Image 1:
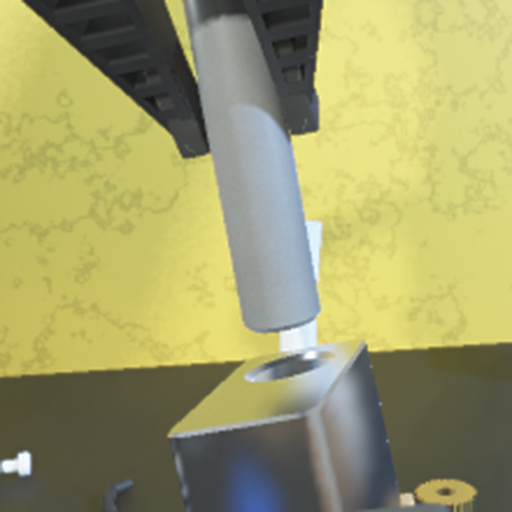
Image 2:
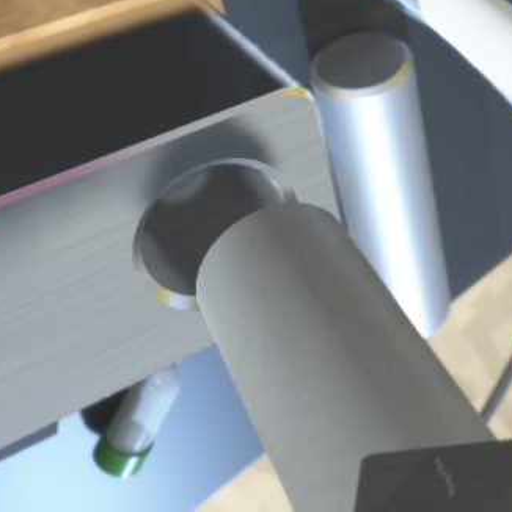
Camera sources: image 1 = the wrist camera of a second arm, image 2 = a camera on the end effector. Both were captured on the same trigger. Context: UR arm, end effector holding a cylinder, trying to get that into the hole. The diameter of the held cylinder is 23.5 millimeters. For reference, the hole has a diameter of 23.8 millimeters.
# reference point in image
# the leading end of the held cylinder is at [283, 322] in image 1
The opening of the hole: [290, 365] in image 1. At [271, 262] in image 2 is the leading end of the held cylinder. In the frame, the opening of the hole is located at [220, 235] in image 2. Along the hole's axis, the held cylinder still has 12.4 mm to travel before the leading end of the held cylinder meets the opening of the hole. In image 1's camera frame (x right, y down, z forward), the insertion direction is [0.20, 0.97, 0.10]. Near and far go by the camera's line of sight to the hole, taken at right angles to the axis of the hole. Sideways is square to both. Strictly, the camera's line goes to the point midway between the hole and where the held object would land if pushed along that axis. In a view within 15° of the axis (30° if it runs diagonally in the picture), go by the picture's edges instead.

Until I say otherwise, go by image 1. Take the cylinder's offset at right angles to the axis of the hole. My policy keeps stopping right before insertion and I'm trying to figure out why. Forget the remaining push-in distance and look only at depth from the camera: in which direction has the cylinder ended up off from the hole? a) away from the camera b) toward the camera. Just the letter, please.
a
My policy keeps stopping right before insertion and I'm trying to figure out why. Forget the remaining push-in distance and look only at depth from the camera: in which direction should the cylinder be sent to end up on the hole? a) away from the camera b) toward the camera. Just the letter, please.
b
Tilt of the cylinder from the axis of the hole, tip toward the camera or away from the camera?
away
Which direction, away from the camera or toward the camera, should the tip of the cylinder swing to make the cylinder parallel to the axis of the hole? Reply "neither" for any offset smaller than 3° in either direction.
toward
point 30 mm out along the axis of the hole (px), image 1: [267, 268]
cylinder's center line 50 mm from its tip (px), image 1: [253, 158]
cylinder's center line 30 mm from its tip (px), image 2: [350, 398]
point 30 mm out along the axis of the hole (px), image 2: [294, 342]
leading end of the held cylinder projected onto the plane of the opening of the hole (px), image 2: [242, 224]
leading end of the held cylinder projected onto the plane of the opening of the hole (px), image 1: [292, 362]
